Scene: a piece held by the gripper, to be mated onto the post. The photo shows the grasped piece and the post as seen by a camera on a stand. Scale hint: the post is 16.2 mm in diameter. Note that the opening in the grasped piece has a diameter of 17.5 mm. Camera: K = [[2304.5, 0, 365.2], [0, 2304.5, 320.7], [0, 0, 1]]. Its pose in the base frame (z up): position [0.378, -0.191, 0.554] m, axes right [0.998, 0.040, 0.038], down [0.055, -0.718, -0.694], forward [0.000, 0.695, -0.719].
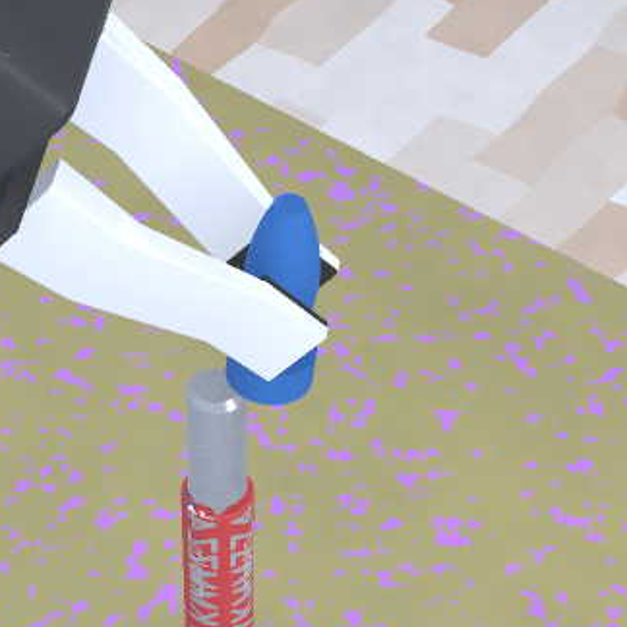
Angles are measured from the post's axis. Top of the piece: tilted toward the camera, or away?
Away
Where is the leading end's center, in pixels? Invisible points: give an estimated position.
(269, 375)
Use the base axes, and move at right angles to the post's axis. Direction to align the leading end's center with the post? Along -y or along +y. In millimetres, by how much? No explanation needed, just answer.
4 mm -y
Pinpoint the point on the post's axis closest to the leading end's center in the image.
(216, 382)
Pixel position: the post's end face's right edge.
(239, 385)
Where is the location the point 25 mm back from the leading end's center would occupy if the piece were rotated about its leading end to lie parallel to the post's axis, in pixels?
(270, 308)
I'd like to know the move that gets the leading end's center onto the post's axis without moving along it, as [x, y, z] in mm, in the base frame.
[-13.6, -3.6, 0.0]
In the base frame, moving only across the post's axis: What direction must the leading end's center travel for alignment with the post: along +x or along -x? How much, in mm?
14 mm -x
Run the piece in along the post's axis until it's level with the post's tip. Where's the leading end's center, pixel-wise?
(269, 378)
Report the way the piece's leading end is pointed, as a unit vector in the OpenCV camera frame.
[-0.12, 0.74, 0.66]
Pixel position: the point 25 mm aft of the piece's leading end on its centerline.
(278, 304)
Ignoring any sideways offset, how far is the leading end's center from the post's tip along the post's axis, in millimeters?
1 mm
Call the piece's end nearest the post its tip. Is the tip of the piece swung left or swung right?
It's swung left.
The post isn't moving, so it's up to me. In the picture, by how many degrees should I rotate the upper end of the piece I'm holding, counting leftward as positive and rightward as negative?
4.7°
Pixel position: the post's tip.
(216, 385)
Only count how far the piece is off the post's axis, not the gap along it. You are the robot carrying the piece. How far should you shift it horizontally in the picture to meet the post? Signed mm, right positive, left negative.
-14 mm
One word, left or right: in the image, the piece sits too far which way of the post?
right
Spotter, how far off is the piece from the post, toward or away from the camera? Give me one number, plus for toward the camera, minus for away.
-3 mm
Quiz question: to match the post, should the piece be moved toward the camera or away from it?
Toward it
